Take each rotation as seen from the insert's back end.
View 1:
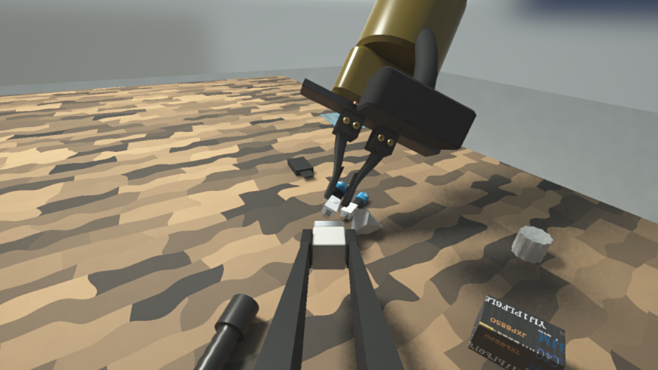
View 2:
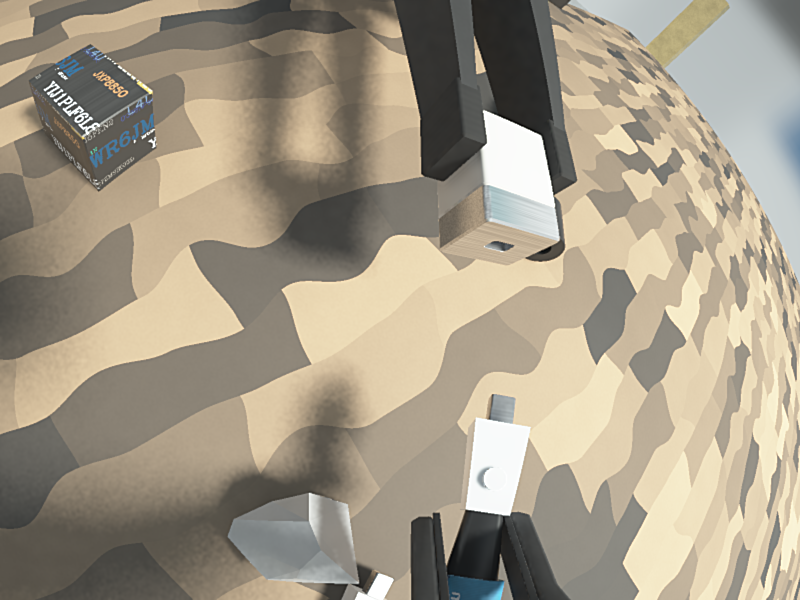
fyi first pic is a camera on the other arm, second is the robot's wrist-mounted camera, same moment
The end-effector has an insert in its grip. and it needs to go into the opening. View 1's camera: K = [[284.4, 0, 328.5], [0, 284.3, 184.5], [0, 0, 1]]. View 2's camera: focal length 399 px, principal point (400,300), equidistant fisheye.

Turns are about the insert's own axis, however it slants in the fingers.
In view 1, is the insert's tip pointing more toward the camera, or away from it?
toward
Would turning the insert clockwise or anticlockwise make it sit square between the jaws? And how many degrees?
anticlockwise, 2°
